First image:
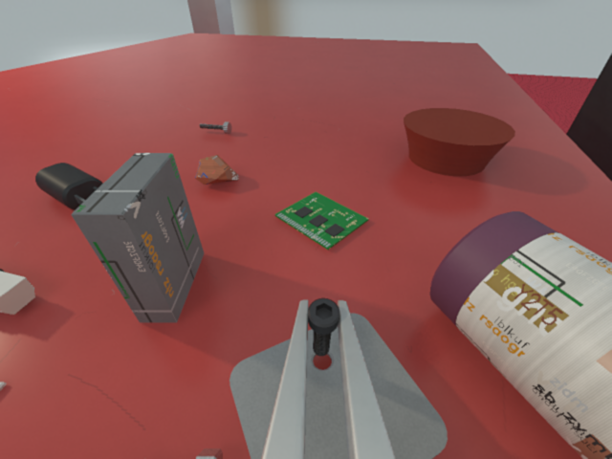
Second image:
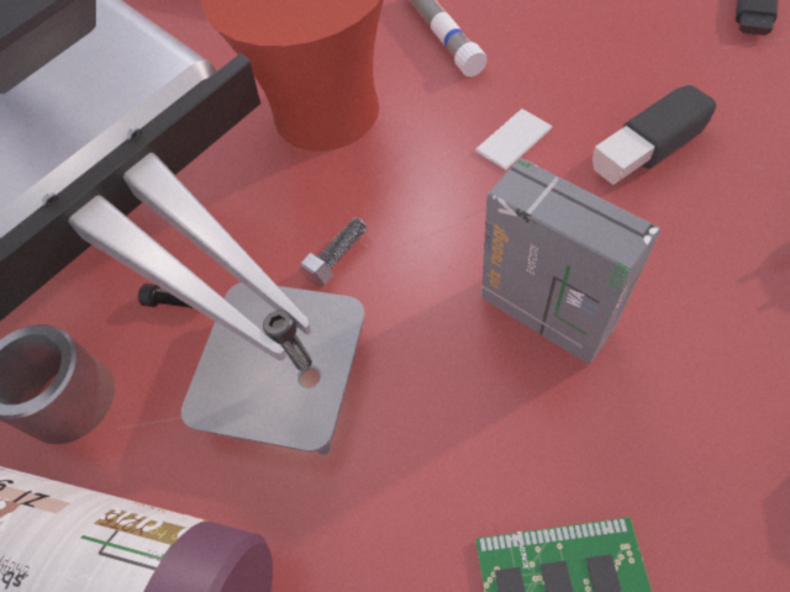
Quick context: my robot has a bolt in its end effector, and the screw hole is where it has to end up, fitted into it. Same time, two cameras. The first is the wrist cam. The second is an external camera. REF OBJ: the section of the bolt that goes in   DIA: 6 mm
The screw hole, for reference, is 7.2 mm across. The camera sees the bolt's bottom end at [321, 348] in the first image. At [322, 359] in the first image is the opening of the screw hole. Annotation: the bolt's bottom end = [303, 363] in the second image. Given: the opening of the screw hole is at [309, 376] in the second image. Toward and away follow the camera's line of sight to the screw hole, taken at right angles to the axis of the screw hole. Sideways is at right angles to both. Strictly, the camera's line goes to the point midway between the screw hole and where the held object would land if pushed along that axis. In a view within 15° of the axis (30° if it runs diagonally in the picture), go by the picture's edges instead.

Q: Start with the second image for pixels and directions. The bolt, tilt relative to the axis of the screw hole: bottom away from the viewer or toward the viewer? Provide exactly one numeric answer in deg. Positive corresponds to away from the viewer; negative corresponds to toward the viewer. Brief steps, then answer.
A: If it were straight, the bolt would be seen about 27° from end-on
It's seen about 34° from end-on
Its rear end leans 34 - 27 = 7° away from the viewer, so its bottom points toward the viewer
Final answer: -7
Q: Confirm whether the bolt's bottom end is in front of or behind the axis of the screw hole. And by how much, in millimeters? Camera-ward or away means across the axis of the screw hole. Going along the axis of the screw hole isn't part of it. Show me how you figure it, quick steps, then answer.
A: The second image: bottom at [303, 363], screw hole at [309, 376]
The first image: bottom at [321, 348], screw hole at [322, 359]
Let g be the gap along the axis, d the offset away from the second image's camera, and s the offset to the right in the second image
s ≈ 0.5 mm
In the second image it looks 4.8 mm out along the axis: 0.44 g + 0.9 d = 4.8
In the first image it looks 3.6 mm out along the axis: 0.46 g - 0.85 d + 0.25 s = 3.6
Solving: g = 9.1 mm, d = 0.9 mm
Final answer: behind, 0.9 mm
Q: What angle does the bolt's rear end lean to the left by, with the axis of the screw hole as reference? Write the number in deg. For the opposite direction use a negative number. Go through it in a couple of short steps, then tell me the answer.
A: Bottom at [303, 363]
20 mm back along its center line: [284, 333]
If it were straight, that would be at [289, 337]
The difference has a component of 3.2 px to the left
At about 3.31 px/mm, that's 3.2 / 3.31 = 1.0 mm
Its rear end leans asin(1.0 / 20) = 3° that way, so its bottom points to the right
Final answer: 3
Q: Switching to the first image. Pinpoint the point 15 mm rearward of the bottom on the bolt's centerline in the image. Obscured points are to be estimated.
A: [322, 329]
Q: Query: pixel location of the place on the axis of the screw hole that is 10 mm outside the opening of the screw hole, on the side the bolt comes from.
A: [323, 345]
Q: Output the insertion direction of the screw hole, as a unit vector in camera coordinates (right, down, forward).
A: [0.00, 0.77, 0.64]
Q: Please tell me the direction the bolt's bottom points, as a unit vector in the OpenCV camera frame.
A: [0.00, 0.69, 0.73]
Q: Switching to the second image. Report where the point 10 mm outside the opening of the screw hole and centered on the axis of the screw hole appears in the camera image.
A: [303, 365]
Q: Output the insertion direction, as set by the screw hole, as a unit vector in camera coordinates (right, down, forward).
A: [0.09, 0.50, 0.86]
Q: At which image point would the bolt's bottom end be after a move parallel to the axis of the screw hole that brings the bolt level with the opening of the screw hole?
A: [309, 374]
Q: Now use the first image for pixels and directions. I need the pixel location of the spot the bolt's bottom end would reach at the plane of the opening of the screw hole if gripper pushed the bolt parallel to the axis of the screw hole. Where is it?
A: [320, 361]
